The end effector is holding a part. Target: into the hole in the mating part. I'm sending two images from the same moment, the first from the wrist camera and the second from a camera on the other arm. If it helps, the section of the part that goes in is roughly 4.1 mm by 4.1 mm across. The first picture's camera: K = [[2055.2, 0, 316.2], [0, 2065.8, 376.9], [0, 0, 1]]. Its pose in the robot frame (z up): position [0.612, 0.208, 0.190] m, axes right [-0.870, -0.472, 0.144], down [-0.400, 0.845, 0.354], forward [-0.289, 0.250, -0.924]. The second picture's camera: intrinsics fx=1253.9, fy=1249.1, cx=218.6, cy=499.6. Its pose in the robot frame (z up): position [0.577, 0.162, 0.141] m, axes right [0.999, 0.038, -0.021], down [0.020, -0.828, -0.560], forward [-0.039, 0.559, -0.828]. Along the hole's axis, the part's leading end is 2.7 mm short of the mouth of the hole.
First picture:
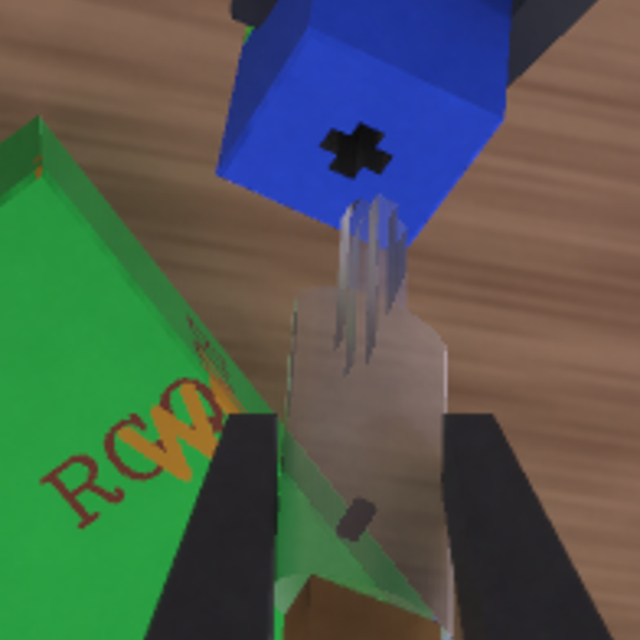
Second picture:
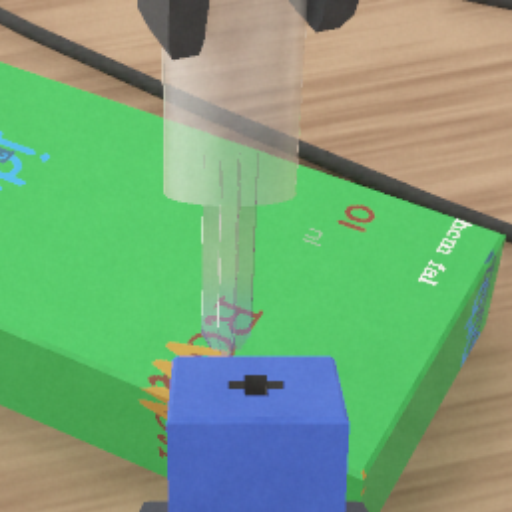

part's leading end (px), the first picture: (374, 210)
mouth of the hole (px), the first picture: (356, 151)
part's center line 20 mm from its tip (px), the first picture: (369, 392)
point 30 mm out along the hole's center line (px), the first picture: (308, 497)
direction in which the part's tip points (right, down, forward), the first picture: [0.04, -0.59, 0.80]
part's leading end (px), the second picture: (225, 347)
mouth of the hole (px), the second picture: (255, 384)
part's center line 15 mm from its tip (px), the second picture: (230, 176)
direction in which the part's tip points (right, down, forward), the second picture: [-0.02, 0.79, 0.61]
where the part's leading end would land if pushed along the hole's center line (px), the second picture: (225, 377)
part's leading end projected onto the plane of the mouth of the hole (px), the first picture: (377, 183)
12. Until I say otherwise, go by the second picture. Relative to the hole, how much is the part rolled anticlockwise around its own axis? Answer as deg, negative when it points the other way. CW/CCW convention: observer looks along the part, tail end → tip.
+2
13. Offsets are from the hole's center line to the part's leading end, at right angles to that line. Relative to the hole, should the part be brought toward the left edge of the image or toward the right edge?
It should be brought toward the right edge.
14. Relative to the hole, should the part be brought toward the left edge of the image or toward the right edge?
It should be brought toward the right edge.
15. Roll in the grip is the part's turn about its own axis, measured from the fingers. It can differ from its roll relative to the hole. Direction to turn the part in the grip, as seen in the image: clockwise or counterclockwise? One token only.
counterclockwise
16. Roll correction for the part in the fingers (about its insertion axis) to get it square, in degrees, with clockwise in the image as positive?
-26°
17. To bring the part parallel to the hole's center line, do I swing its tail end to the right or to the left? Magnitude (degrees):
1° left
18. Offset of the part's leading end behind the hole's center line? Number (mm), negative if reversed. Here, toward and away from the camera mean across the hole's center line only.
+1.7
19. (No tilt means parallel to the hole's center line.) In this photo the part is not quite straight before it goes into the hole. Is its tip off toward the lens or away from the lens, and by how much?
Away from the lens, 10°
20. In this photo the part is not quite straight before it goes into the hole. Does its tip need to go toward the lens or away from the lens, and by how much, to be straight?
Toward the lens, 10°
